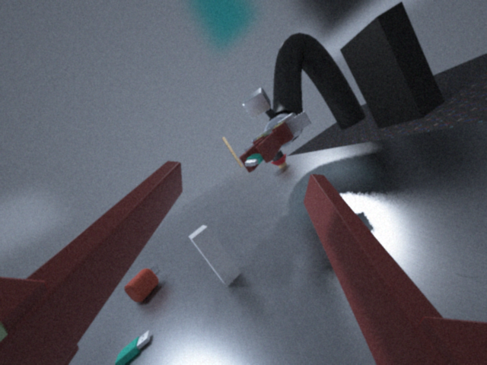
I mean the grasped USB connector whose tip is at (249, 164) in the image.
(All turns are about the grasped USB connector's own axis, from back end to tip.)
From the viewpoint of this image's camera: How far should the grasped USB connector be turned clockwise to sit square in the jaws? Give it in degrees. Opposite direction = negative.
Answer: -24.3
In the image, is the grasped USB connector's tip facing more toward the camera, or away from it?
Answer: Toward
